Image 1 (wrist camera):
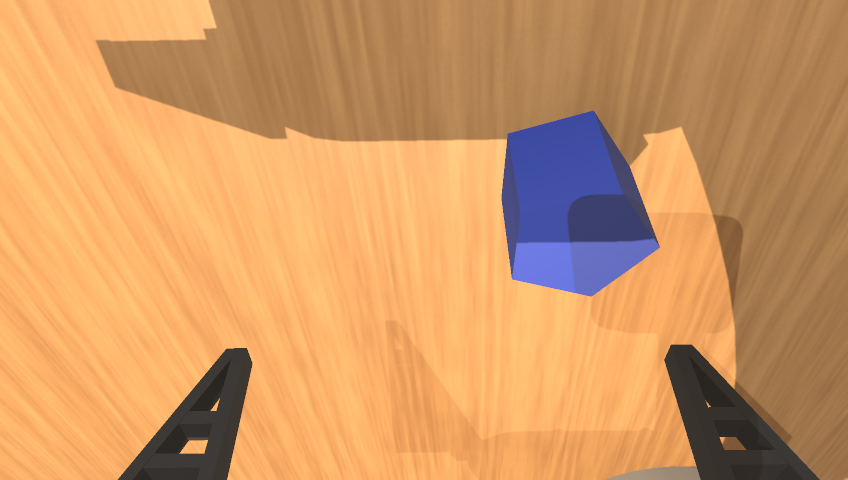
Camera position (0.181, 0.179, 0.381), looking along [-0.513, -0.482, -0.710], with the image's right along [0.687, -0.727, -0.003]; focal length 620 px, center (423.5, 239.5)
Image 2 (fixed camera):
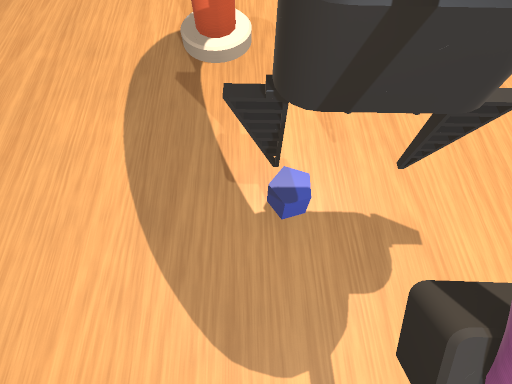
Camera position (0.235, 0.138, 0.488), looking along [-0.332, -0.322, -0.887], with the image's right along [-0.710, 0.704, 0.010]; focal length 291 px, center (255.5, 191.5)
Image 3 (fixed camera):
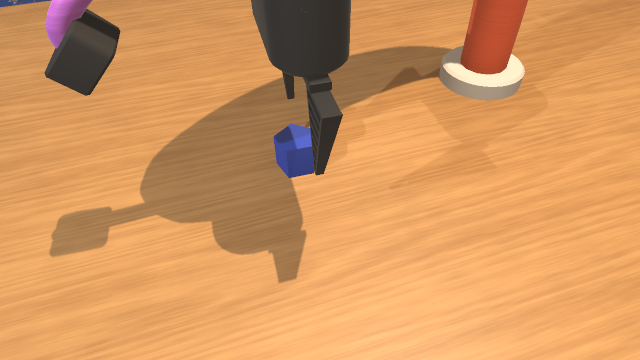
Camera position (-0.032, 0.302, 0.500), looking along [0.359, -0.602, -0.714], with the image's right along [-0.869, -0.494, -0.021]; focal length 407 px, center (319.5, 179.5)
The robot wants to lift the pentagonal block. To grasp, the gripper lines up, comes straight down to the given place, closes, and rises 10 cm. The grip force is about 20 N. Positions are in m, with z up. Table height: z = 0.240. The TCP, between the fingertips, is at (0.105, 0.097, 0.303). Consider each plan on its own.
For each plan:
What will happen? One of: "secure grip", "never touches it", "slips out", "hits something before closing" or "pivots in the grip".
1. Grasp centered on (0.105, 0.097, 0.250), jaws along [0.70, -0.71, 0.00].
hits something before closing
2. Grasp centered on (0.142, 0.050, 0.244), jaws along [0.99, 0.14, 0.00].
never touches it
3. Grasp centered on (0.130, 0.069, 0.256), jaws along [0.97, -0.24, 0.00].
secure grip
